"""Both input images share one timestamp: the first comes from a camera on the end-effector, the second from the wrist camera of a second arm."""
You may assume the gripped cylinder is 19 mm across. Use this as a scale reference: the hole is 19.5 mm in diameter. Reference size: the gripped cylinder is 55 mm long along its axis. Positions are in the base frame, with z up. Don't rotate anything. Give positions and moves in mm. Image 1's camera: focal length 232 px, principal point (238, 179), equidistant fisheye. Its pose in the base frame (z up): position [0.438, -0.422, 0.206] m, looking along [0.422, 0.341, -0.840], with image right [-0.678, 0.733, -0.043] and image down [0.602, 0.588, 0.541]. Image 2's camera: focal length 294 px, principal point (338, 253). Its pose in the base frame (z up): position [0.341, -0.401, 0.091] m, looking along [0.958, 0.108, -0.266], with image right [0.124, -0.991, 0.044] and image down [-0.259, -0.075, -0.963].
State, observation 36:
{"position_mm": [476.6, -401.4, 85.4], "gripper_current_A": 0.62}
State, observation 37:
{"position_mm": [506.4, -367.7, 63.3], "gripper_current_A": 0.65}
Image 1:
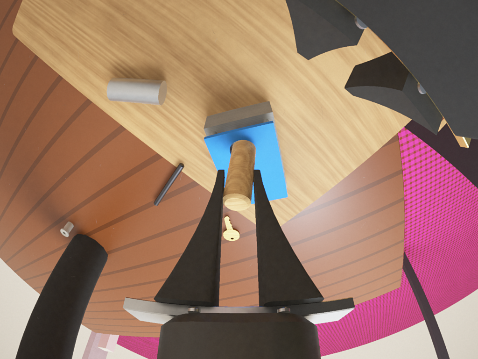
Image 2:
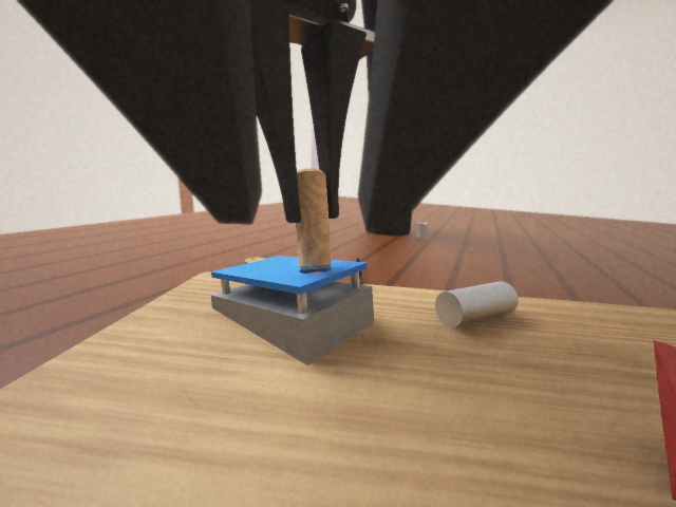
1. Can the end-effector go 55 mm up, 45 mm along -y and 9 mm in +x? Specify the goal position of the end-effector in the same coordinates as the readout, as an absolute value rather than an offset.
[515.4, -412.7, 118.3]
